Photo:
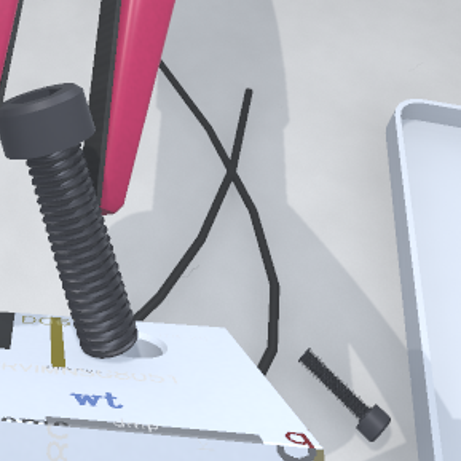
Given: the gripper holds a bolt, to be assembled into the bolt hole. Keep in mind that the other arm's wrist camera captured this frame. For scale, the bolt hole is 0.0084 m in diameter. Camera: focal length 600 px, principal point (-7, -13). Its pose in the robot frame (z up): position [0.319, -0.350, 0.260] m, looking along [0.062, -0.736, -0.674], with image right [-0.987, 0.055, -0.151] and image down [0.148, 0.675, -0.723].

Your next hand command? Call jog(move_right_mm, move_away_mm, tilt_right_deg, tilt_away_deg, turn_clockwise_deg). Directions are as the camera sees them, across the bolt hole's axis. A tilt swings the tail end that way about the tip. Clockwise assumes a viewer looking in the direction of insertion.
jog(2.7, 4.1, 17, 13, 0)

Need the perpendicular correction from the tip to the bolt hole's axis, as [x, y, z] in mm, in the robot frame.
[-3.1, -1.8, -3.4]

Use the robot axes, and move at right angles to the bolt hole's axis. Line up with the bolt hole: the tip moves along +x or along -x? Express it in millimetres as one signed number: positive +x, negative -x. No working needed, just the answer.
-3.1

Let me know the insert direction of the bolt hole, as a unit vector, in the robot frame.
[0.17, 0.80, -0.58]
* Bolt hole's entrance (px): (130, 343)
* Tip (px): (109, 340)
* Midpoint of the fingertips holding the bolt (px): (35, 188)
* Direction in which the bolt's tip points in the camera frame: [0.29, 0.96, -0.03]
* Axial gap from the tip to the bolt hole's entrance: 1.4 mm
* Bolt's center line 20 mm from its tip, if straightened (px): (110, 180)
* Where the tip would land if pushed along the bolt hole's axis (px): (109, 352)
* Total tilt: 21 degrees
